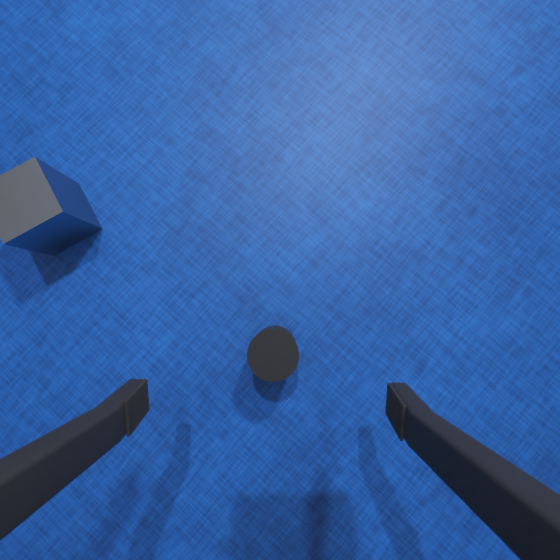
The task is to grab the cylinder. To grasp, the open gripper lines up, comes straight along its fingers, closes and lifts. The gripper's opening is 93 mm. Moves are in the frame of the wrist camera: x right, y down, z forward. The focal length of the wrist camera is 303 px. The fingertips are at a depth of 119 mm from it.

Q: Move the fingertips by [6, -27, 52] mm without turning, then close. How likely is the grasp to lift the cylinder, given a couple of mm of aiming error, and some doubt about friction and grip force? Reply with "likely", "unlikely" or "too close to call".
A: unlikely

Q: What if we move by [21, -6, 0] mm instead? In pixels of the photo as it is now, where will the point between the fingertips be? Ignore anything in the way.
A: [320, 381]
